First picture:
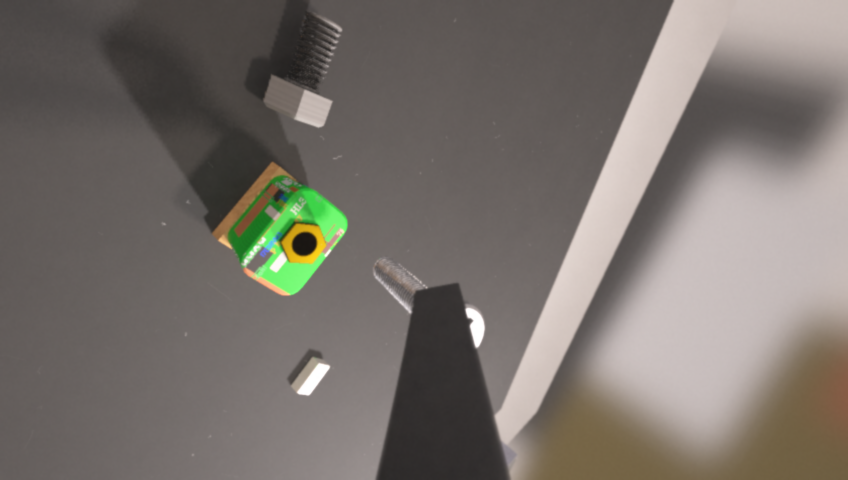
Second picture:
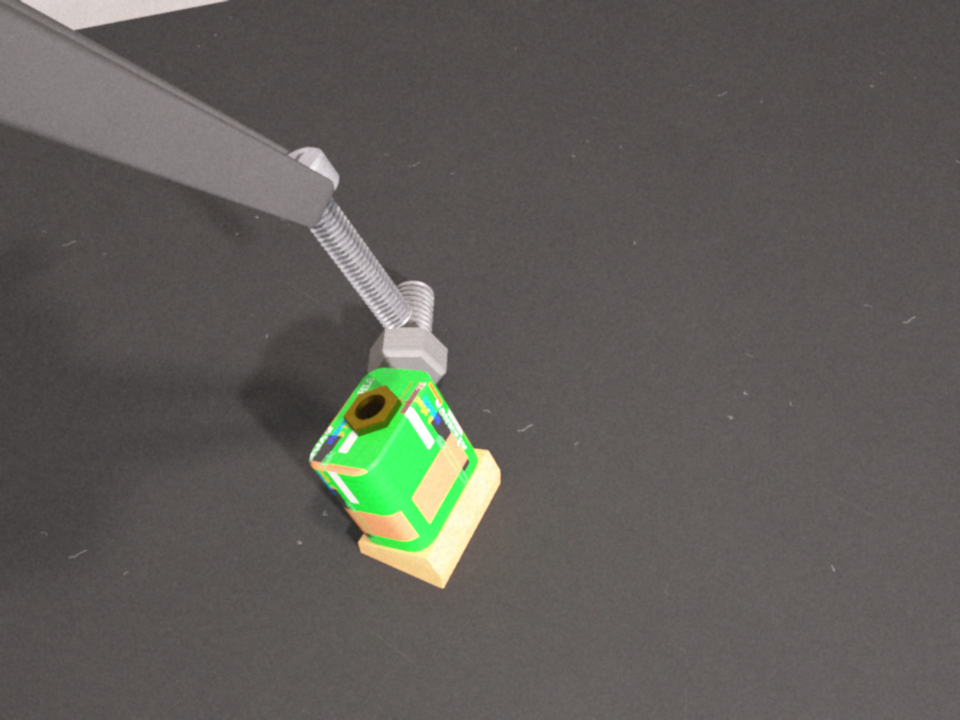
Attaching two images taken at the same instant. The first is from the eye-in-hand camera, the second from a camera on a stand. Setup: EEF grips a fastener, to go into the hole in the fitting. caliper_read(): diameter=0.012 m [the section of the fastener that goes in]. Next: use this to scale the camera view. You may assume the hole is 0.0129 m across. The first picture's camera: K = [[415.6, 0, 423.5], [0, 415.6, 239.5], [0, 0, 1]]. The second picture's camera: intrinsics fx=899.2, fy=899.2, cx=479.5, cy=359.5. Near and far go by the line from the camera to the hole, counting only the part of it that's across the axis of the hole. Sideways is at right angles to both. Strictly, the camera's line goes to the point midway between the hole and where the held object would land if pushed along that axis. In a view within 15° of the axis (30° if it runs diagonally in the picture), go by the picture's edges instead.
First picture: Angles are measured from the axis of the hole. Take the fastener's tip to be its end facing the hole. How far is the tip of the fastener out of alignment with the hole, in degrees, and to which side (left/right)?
5 degrees, right

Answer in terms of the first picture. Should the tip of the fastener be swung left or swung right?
It should be swung left.

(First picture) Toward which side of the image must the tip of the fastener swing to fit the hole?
Left

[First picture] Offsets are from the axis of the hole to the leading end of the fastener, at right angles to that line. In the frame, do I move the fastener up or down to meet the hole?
up

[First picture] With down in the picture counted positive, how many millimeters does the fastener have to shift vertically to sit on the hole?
-7 mm

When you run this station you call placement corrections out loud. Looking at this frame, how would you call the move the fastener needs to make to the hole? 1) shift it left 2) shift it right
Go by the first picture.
1
